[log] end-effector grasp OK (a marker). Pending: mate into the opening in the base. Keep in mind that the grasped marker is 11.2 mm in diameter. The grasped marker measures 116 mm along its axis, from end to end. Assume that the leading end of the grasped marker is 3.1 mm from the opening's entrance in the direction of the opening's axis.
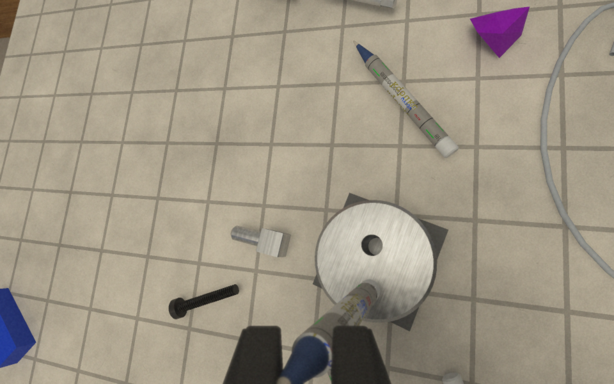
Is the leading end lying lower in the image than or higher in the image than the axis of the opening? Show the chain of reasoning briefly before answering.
Leading end at [369, 289], opening at [371, 245]
Gap along the axis ≈ 3.1 mm
Pushed straight in, it lands at [370, 289]
Its miss has a component of 44.2 px toward the bottom of the picture
Scale that way ≈ 1.9 px/mm
Offset = 44.2 / 1.9 = 23.3 mm
Answer: lower
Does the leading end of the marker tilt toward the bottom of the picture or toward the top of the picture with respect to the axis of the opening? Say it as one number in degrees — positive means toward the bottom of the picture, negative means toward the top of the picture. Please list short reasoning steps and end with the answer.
Leading end at [369, 289]
50 mm back along its center line: [348, 313]
If it were straight, that would be at [358, 304]
The difference has a component of 10.2 px toward the bottom of the picture
At about 2.75 px/mm, that's 10.2 / 2.75 = 3.7 mm
Its rear end leans asin(3.7 / 50) = 4° that way, so its leading end points toward the top of the picture
Answer: -4
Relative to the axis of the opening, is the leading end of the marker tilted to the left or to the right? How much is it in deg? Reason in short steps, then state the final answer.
Leading end at [369, 289]
50 mm back along its center line: [348, 313]
If it were straight, that would be at [358, 304]
The difference has a component of 10.8 px to the left
At about 2.63 px/mm, that's 10.8 / 2.63 = 4.1 mm
Its rear end leans asin(4.1 / 50) = 5° that way, so its leading end points to the right
Answer: right, 5 degrees
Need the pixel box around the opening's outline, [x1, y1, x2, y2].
[361, 234, 382, 255]
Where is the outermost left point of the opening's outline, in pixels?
[361, 245]
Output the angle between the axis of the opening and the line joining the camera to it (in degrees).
5 degrees
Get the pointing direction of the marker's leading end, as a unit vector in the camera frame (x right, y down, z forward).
[0.34, 0.10, 0.93]
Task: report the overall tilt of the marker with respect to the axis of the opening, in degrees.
6 degrees
